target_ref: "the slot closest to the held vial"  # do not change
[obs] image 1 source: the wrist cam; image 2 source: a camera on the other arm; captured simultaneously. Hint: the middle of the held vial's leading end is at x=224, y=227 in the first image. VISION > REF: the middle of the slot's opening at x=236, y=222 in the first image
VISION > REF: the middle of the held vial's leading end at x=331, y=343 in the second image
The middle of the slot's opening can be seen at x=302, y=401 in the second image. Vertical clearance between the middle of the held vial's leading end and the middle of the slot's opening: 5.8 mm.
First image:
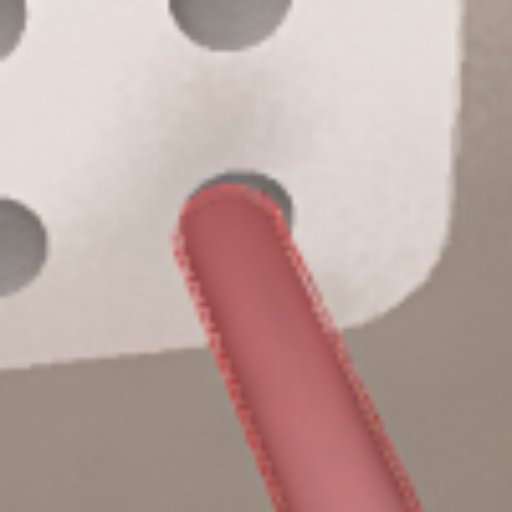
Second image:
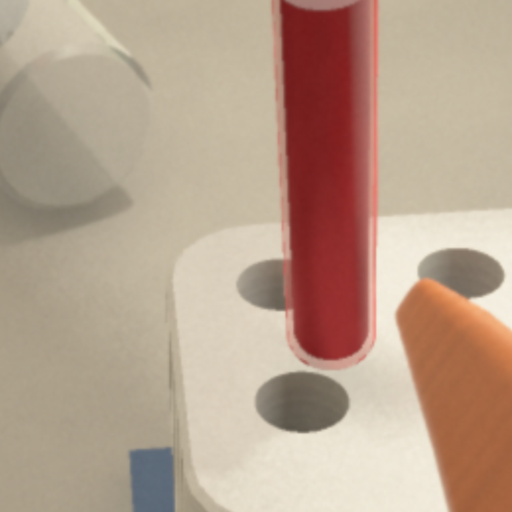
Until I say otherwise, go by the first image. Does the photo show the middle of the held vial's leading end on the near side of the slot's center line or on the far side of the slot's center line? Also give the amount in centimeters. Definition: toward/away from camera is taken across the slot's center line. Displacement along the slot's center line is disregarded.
near side, 0.4 cm

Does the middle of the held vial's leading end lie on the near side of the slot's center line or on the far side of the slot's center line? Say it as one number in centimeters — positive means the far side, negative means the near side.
-0.4

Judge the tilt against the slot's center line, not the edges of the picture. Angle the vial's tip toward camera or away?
away

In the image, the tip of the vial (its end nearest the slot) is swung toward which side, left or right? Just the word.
left

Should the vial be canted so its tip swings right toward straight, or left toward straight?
Right

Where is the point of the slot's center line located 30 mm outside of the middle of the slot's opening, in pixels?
x=313, y=437

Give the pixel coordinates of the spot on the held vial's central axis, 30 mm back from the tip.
x=330, y=470

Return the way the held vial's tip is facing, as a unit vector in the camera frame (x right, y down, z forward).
[-0.31, -0.62, 0.72]

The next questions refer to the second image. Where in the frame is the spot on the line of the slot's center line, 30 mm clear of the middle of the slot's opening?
x=308, y=147

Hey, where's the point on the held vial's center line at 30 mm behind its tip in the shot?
x=326, y=90

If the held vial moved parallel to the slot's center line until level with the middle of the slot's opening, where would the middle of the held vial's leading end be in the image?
x=329, y=387

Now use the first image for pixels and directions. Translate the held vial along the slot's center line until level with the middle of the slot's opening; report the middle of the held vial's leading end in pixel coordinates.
x=212, y=191
